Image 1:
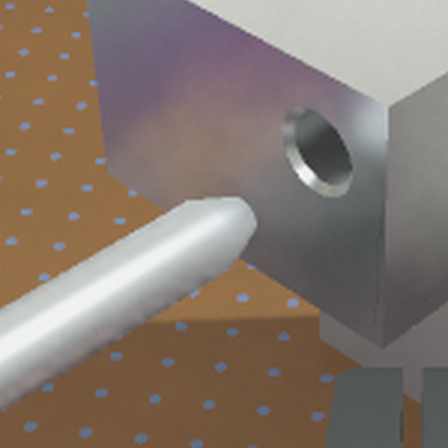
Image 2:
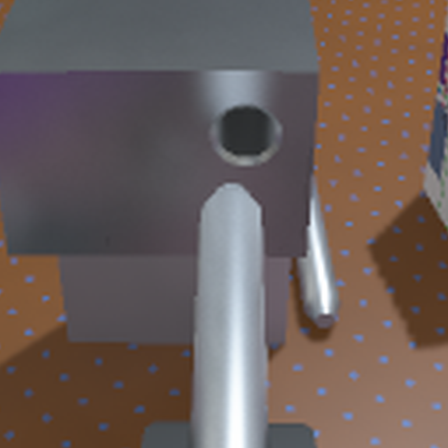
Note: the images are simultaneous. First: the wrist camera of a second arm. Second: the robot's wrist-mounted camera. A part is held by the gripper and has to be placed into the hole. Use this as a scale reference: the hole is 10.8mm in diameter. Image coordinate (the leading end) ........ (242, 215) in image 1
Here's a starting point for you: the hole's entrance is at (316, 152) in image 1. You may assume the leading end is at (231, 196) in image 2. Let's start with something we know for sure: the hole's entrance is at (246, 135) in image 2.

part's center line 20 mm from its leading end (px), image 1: (124, 286)
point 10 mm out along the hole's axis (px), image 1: (262, 185)
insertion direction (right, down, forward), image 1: [0.65, -0.46, 0.60]
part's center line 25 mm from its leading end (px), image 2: (230, 286)
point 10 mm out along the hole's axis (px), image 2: (246, 165)
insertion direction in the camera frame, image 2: [-0.01, -0.69, 0.73]
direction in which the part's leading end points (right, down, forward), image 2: [-0.01, -0.69, 0.73]
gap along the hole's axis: 1.14 cm
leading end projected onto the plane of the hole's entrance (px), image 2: (231, 161)
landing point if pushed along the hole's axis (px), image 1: (303, 178)
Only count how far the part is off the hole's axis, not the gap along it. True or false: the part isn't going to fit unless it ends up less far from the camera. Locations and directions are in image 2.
True
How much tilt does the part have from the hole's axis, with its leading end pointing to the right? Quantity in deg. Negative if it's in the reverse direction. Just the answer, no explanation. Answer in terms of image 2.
0
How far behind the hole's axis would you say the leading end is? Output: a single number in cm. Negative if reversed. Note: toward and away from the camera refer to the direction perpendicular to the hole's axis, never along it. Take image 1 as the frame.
0.58
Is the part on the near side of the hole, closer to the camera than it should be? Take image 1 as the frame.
No
